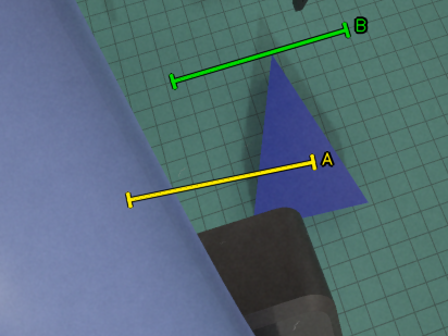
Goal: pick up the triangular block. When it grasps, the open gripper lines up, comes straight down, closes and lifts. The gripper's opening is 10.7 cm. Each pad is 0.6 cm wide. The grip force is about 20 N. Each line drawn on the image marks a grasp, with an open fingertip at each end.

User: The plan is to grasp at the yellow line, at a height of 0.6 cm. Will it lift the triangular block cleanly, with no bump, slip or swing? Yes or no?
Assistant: No
